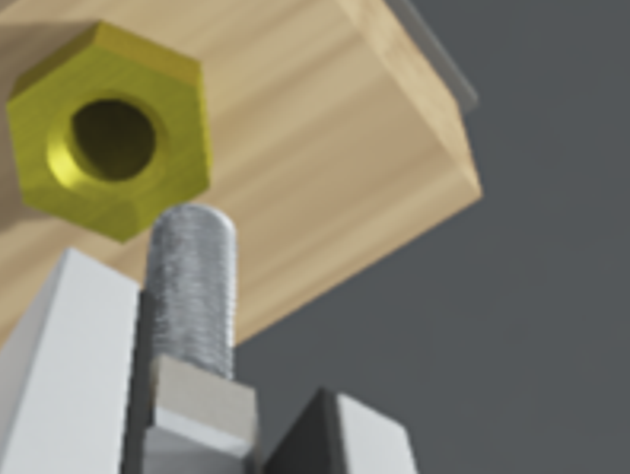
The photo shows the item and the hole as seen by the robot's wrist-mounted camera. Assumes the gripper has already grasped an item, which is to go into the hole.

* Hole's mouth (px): [108, 147]
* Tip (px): [193, 239]
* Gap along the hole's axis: 6.3 mm
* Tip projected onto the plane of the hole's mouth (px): [195, 213]
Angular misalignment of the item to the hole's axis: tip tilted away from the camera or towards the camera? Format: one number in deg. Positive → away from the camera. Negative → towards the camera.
-1
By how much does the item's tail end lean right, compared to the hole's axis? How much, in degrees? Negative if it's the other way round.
0
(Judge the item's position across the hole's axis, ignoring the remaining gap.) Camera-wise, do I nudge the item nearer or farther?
nearer
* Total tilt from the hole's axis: 1 deg
